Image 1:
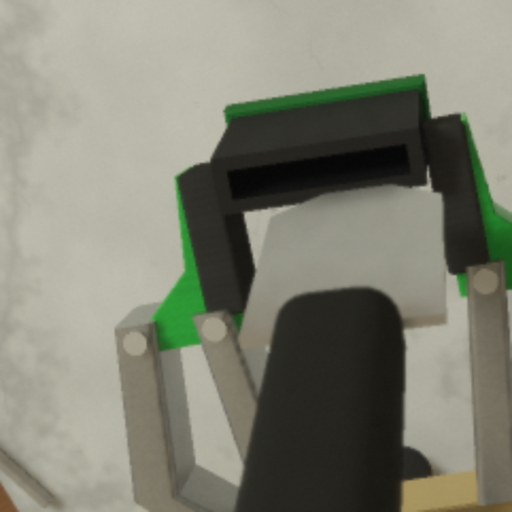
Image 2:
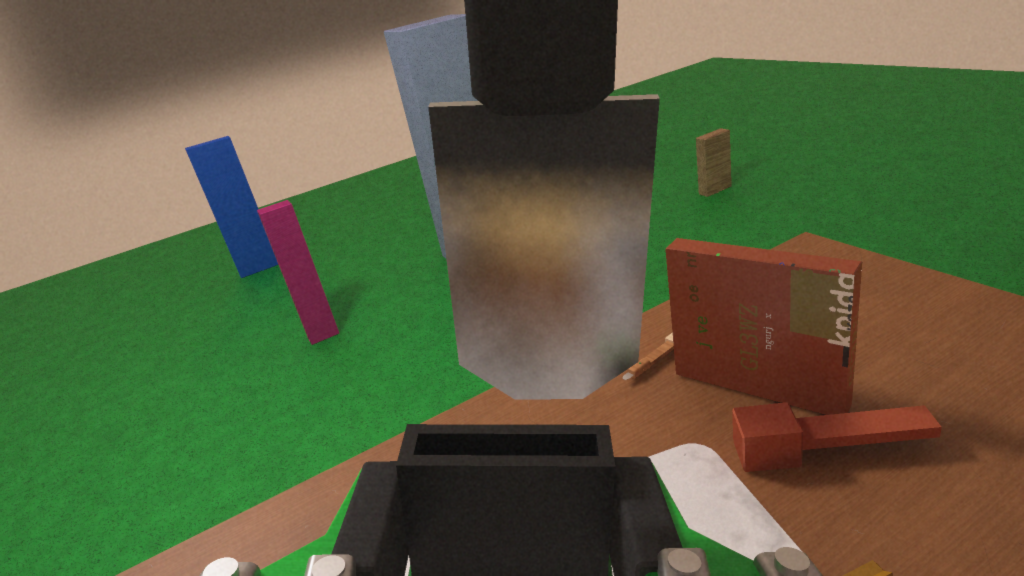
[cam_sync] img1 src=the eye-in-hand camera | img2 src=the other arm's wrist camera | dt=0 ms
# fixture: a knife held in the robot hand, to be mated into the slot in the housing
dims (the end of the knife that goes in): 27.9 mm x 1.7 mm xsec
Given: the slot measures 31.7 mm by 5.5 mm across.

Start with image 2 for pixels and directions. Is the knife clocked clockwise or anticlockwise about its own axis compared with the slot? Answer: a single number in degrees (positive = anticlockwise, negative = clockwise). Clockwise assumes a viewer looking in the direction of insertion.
0
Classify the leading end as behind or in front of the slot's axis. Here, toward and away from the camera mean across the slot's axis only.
in front
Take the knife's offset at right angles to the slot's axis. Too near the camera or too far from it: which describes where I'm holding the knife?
Too near the camera.
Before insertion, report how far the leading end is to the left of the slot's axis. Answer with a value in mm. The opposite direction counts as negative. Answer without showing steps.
-7.3
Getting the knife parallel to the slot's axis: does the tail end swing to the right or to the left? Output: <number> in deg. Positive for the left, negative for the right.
-1
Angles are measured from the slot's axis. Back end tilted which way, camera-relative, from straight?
Toward the camera.
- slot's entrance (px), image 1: (318,172)
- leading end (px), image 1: (358,191)
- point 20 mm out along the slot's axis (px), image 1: (309,206)
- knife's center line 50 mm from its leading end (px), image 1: (341,335)
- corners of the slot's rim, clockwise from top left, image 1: (226,170), (406,143), (411,173), (232,200)
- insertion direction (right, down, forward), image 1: [0.09, -0.32, 0.94]
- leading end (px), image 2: (548,397)
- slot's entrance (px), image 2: (506,444)
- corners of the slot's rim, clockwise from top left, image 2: (418,433), (596,434), (599,455), (413,454)
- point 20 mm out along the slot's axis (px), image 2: (502,348)
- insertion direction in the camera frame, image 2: [0.02, 0.88, 0.47]
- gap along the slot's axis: 11.1 mm
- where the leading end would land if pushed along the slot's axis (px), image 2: (548,449)
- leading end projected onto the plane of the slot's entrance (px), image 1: (361,172)
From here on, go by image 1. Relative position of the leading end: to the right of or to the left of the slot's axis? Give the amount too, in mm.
right, 7.3 mm
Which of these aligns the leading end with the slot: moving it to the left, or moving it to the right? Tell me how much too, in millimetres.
left, 7.3 mm
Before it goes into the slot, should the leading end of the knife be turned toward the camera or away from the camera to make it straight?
away
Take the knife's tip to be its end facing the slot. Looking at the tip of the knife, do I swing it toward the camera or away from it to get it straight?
Away
